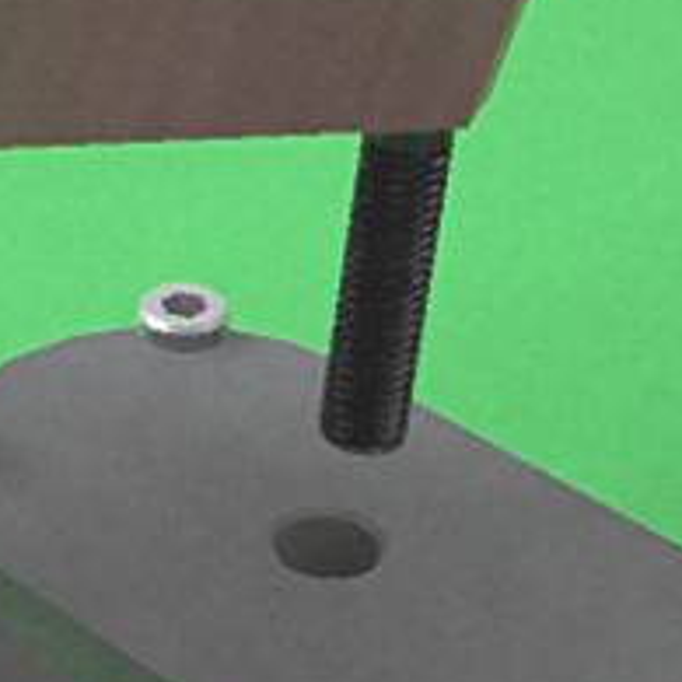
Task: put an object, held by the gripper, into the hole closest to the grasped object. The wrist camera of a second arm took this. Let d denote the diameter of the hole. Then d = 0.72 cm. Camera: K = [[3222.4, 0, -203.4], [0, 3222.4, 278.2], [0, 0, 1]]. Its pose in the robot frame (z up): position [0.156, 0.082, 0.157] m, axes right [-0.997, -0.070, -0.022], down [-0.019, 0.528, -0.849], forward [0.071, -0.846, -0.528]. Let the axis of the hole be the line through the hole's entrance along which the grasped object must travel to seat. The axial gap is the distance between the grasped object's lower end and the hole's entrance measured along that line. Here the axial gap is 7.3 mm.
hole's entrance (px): [327, 542]
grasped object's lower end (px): [361, 432]
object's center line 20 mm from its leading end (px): [402, 169]
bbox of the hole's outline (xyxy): [273, 510, 381, 574]
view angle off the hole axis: 53.8 degrees
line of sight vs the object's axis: 57.1 degrees
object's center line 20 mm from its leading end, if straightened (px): [383, 171]
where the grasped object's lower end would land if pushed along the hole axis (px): [353, 521]
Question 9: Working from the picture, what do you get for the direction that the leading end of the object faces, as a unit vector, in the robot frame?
[0.06, 0.01, -1.00]
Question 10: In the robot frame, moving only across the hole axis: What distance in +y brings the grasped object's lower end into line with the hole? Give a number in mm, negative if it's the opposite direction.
2.4
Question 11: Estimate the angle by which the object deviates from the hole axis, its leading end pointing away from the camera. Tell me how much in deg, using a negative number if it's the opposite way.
-1.3
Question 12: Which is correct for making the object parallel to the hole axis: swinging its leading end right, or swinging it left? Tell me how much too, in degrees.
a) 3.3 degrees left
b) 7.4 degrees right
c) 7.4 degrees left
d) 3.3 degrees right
d
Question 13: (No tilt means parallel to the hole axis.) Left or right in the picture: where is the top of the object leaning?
Right
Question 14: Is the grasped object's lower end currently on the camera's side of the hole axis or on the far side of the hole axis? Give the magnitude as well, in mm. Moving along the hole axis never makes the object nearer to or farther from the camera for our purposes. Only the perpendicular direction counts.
far side, 2.6 mm
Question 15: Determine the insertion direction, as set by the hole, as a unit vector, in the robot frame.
[0.00, 0.00, -1.00]
